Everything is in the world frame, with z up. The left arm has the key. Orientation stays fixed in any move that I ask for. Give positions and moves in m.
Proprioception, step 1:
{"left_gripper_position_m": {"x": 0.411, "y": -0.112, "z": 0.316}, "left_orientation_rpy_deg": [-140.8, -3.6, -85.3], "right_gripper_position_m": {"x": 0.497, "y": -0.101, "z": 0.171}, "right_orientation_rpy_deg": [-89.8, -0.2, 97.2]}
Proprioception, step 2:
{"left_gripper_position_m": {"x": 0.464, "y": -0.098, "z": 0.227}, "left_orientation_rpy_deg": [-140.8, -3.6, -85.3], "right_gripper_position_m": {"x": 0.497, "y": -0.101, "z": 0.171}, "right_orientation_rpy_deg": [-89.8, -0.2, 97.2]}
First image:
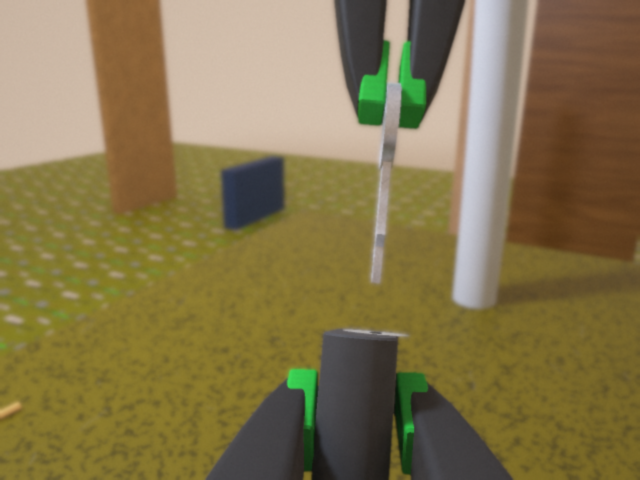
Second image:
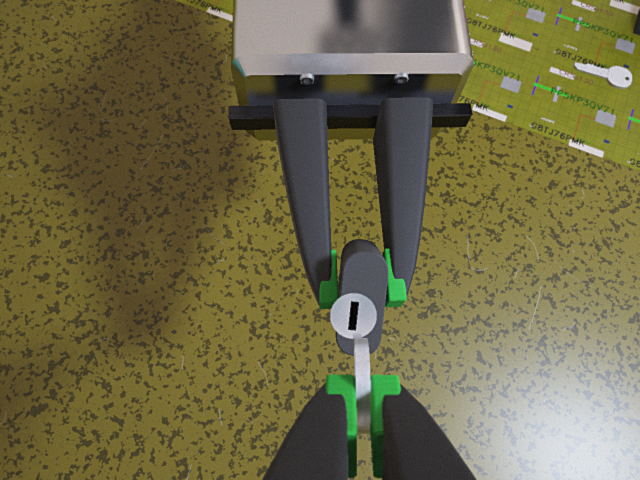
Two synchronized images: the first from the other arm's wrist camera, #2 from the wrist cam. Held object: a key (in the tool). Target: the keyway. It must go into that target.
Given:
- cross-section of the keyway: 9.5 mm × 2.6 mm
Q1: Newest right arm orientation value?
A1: [-89.8, -0.2, 97.2]

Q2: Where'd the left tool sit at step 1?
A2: {"x": 0.411, "y": -0.112, "z": 0.316}
